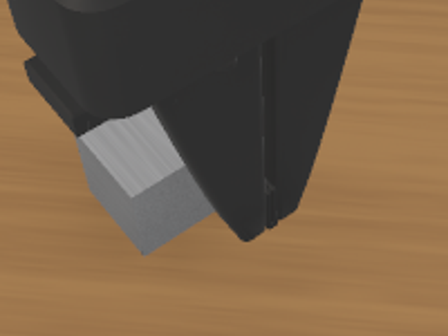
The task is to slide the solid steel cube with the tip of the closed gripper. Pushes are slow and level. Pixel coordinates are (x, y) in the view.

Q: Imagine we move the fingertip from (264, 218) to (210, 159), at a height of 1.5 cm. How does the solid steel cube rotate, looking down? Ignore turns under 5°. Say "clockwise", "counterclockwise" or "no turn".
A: counterclockwise
